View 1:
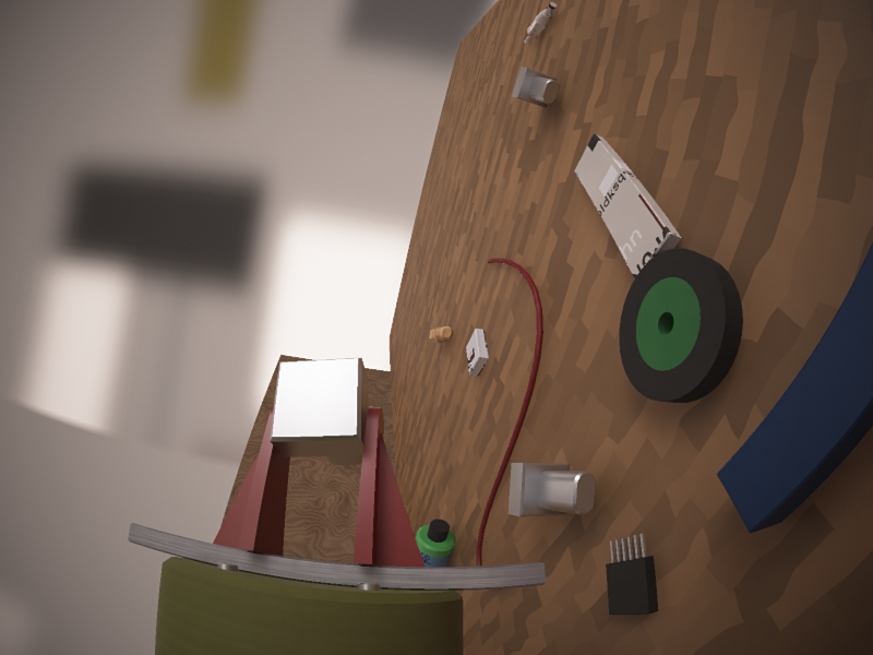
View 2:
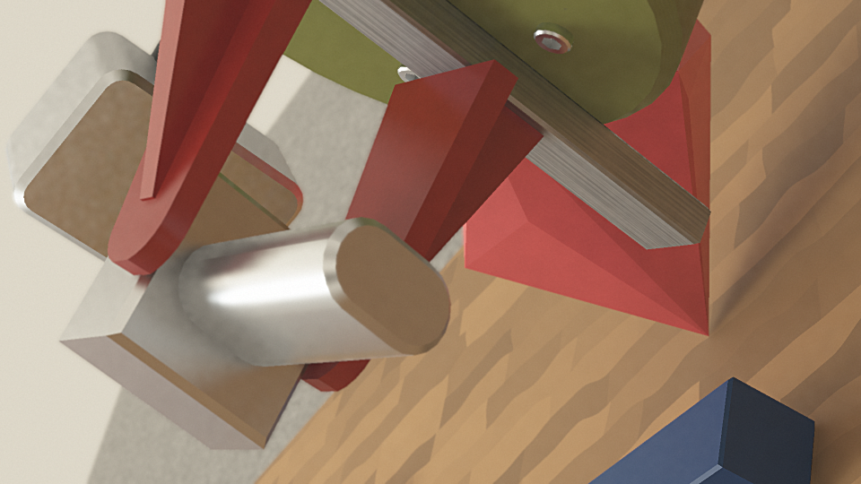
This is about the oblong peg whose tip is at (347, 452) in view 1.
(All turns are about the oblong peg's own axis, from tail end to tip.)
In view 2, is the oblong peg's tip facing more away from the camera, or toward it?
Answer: Toward
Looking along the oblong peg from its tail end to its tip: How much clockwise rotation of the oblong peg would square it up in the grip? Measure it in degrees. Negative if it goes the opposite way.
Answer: 5
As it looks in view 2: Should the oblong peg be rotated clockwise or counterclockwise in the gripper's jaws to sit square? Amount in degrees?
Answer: 5 deg counterclockwise
